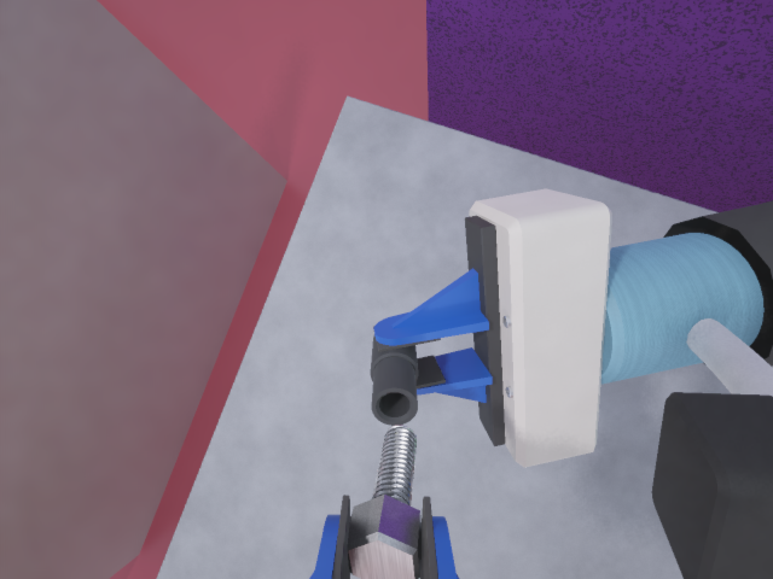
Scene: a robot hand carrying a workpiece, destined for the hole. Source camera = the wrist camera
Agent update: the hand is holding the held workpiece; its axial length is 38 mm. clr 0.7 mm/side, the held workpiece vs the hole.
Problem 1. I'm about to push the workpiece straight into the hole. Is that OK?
No. Tilt the workpiece's back end 7.5° right, pivoting on its leading end. Move the workpiece 1.9 mm left and 8.7 mm farther from the camera. Then guide it straight in.
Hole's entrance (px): [394, 407]
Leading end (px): [401, 437]
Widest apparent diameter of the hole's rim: 31 px
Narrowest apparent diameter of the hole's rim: 25 px
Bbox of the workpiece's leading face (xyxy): [385, 424, 416, 449]
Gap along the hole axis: 24.3 mm
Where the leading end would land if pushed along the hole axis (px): [399, 387]
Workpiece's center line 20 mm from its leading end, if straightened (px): [402, 494]
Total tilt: 7.5°
